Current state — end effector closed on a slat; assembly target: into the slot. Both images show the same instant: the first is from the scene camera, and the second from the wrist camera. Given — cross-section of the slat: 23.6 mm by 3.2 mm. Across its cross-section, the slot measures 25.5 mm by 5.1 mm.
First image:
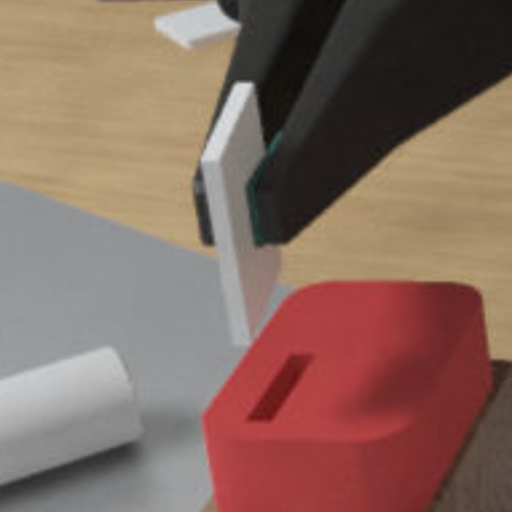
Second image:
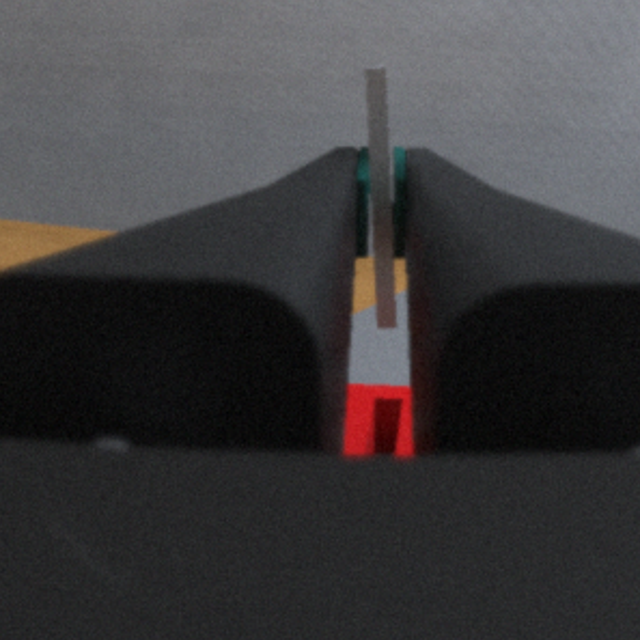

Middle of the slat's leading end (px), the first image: [258, 305]
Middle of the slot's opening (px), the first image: [281, 387]
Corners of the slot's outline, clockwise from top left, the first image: [290, 353], [316, 354], [271, 422], [244, 421]
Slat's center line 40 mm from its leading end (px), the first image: [228, 124]
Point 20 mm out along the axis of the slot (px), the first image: [266, 291]
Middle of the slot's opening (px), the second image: [383, 429]
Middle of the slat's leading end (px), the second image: [387, 315]
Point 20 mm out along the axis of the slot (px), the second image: [385, 319]
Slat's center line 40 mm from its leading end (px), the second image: [376, 74]
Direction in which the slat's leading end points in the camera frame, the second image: [0.04, 1.00, 0.03]
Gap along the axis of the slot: 19.2 mm
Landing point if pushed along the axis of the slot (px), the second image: [385, 419]
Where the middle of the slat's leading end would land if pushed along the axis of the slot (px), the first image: [273, 398]

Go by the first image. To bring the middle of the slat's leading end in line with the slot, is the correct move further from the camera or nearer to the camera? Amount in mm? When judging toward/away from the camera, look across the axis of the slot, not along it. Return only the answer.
Further, 3.6 mm

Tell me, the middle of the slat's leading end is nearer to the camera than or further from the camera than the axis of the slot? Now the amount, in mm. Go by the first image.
Nearer, 3.6 mm

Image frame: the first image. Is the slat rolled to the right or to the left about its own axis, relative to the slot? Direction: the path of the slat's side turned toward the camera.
Right

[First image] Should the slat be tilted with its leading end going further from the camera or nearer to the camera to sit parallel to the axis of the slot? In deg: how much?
Nearer, 11 degrees

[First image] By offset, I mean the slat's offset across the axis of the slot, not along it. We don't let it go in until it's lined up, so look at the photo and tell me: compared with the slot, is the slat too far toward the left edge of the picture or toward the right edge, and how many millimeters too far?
Toward the left edge, 1.6 mm

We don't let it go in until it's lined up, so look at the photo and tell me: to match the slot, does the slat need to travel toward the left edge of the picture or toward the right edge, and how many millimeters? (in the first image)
Toward the right edge, 1.6 mm

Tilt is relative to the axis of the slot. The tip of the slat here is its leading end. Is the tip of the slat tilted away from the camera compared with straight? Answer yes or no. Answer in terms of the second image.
no

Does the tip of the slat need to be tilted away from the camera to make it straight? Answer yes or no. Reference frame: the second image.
yes
